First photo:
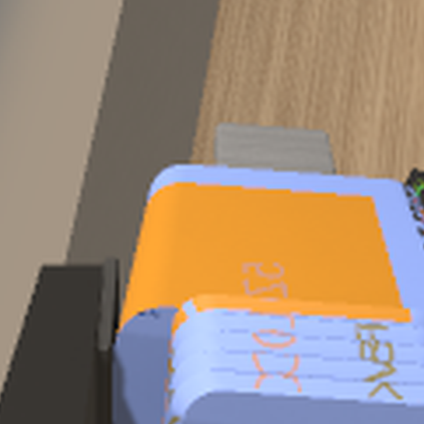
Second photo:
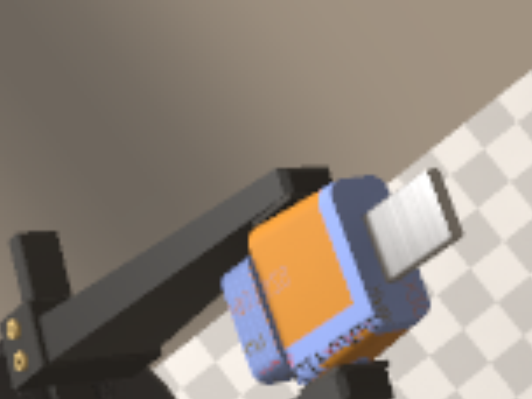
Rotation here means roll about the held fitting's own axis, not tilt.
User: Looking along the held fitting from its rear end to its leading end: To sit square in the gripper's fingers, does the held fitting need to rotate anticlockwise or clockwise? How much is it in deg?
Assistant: 4.7° anticlockwise
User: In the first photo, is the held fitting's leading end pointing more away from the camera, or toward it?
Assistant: Away
